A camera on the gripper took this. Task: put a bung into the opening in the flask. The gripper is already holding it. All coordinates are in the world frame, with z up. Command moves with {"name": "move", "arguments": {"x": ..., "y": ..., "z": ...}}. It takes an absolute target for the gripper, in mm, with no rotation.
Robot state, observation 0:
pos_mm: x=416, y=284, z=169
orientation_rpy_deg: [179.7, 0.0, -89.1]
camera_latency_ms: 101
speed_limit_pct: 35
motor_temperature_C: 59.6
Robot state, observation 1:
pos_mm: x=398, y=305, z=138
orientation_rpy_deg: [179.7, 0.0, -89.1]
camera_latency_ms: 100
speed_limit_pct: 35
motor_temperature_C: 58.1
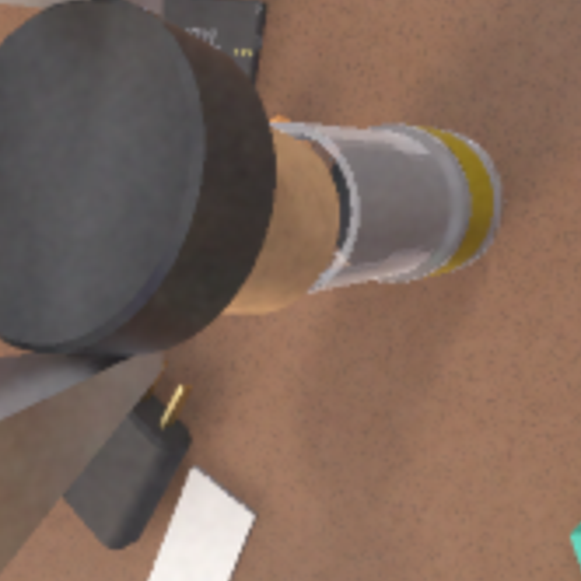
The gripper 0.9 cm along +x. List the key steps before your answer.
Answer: Now at x=398, y=305, z=138
Move by x=9, y=0, z=0
x: 398 + 9 = 407
y: 305 + 0 = 305
z: 138 + 0 = 138
Answer: {"name": "move", "arguments": {"x": 407, "y": 305, "z": 138}}

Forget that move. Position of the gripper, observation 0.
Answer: x=416, y=284, z=169
